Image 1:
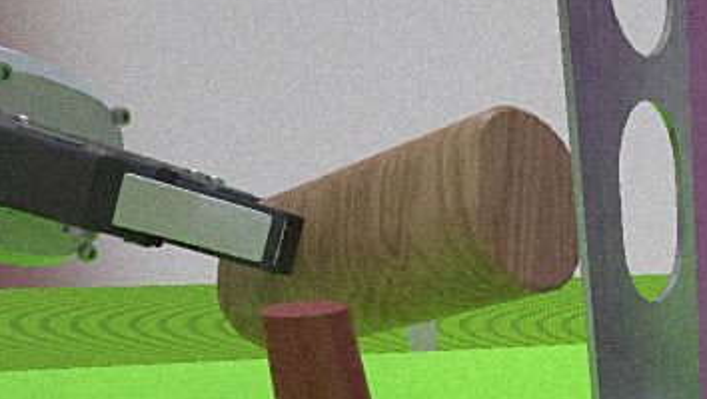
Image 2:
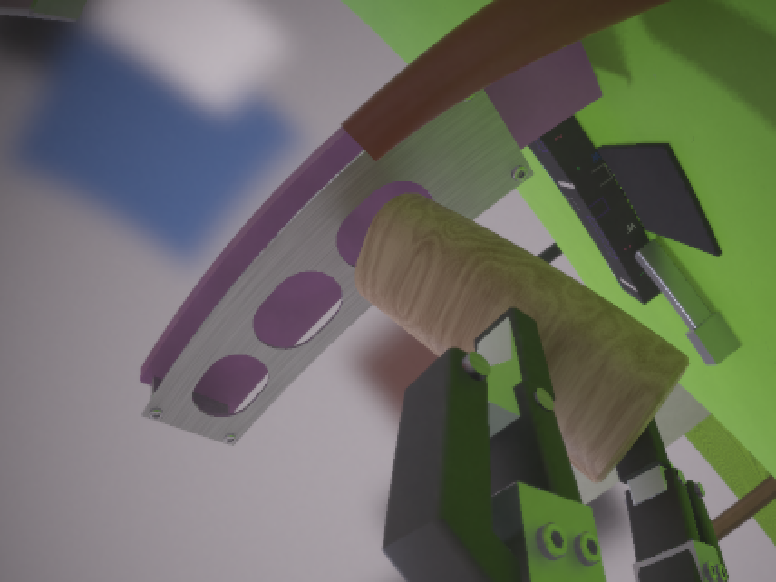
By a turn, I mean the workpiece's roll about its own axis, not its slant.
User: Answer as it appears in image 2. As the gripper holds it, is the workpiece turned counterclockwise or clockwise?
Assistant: counterclockwise
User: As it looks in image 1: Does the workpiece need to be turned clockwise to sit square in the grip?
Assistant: no
